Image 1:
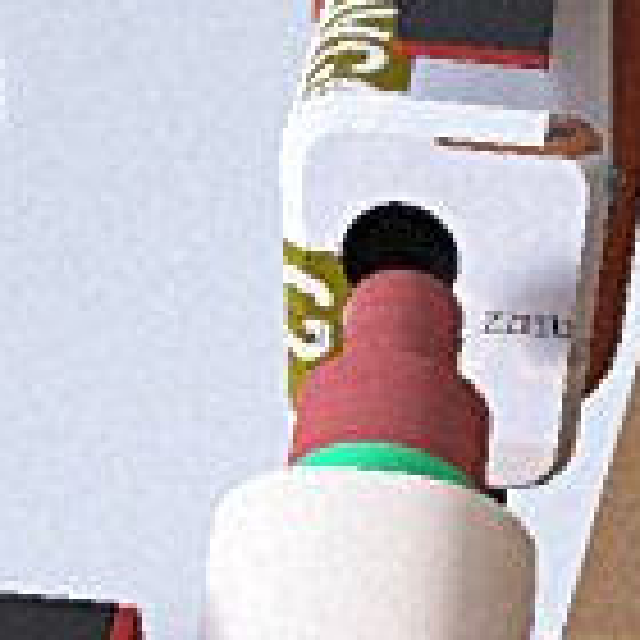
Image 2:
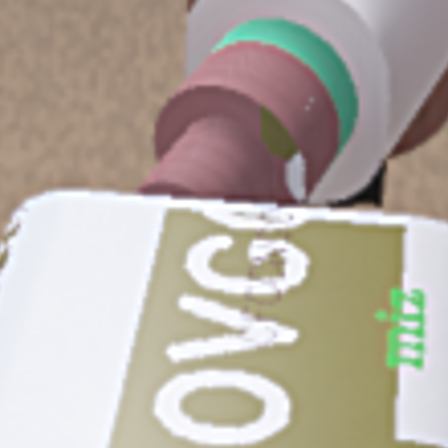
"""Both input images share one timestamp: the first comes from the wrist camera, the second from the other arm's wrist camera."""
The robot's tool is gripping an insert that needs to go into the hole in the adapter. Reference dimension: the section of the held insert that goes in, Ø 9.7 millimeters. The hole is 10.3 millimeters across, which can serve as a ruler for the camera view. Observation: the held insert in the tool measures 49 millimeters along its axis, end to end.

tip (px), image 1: (407, 308)
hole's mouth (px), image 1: (400, 259)
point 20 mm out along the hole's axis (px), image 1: (377, 385)
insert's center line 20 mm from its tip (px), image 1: (383, 508)
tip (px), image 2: (177, 227)
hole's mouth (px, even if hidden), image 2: (178, 292)
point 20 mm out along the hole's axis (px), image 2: (208, 155)
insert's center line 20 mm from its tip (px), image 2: (267, 115)
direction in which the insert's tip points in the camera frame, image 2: [-0.38, 0.69, -0.62]
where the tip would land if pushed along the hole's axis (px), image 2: (158, 305)
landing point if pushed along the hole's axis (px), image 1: (417, 243)
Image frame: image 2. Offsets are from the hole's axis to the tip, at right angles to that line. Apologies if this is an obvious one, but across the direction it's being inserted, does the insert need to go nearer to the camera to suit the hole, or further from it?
nearer
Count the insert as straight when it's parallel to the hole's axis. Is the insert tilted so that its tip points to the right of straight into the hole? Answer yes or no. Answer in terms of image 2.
no
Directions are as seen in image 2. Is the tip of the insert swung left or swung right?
It's swung left.
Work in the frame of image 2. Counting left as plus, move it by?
-1.3 mm
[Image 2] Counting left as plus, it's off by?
1.3 mm
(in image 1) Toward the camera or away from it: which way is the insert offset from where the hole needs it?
Toward
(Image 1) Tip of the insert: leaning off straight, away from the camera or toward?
Toward
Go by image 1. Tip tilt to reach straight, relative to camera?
18° away from the camera.
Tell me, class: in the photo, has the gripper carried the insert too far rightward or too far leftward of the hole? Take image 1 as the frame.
It has carried it too far rightward.
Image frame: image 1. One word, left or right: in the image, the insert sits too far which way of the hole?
right
